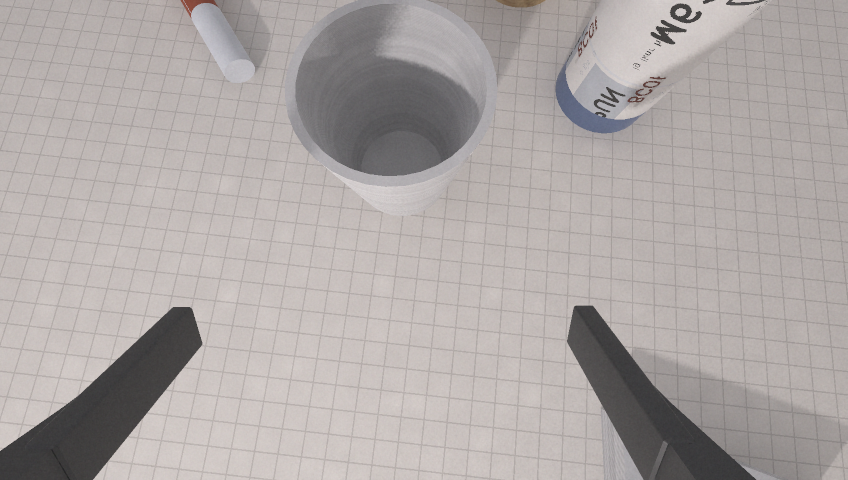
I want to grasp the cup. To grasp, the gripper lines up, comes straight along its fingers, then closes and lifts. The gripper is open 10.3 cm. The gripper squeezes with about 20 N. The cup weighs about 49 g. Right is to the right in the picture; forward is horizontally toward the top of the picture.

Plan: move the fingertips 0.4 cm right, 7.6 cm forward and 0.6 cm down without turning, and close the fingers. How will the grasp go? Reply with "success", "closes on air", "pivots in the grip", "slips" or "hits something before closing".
success

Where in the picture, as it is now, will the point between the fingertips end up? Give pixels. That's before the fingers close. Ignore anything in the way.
(403, 90)

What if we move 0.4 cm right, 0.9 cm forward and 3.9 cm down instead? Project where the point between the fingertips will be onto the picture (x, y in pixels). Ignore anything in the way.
(404, 298)

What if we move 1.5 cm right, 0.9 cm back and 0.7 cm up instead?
(442, 363)
